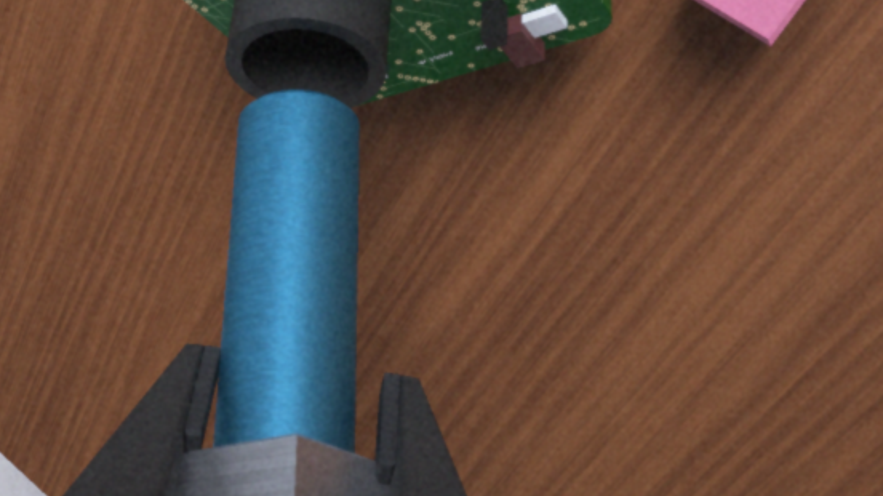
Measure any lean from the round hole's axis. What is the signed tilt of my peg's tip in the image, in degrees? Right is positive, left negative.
-4°

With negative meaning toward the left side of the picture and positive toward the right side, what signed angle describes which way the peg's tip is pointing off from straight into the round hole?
-4°

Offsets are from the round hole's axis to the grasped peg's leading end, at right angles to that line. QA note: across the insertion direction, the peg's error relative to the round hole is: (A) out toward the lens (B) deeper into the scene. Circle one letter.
B

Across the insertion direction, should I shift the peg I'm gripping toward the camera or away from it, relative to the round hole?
I should shift it toward the camera.

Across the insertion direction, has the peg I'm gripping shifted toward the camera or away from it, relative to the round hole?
It has shifted away from the camera.
